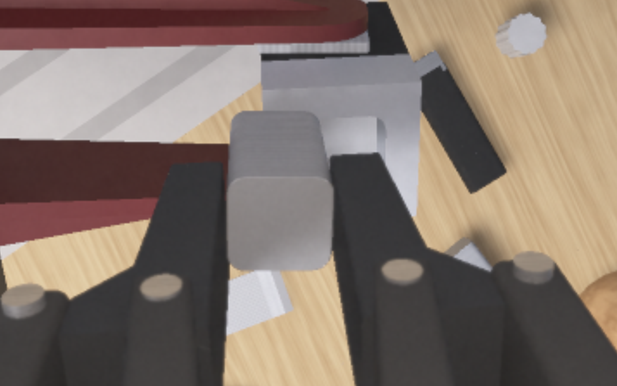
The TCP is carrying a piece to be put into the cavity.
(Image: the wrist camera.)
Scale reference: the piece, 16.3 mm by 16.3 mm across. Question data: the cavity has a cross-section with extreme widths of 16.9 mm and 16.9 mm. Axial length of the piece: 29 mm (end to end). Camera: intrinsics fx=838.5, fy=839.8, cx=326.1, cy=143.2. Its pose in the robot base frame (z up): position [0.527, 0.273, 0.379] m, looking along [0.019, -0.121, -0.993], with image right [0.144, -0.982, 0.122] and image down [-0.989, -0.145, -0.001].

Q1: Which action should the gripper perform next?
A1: Tilt the piece's back end 6 deg farther from the camera, pivoting on its leading end. Turn it 4 deg counterclockwise, as seen from its back end. Move the piece 0.0127 m right and 0.0070 m farther from the camera. Then push it straight in.

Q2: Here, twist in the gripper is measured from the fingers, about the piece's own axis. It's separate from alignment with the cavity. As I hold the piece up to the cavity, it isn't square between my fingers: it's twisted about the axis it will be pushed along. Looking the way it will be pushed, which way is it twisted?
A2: Clockwise

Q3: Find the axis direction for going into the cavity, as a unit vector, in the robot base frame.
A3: [0.48, 0.04, -0.88]

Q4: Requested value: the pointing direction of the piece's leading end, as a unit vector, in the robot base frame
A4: [0.38, 0.03, -0.92]

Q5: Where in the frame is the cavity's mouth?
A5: [342, 156]

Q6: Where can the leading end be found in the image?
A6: [275, 151]

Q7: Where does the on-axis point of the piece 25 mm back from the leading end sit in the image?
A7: [279, 214]

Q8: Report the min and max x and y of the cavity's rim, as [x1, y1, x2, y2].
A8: [298, 115, 386, 195]

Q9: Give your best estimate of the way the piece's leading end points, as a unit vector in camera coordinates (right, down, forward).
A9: [-0.08, -0.38, 0.92]

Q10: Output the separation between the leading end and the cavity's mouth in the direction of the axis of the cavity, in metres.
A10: 0.0074 m

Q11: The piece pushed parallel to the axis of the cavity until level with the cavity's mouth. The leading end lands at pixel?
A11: [274, 133]

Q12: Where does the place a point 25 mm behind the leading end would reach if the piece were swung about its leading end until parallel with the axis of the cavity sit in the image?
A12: [279, 228]
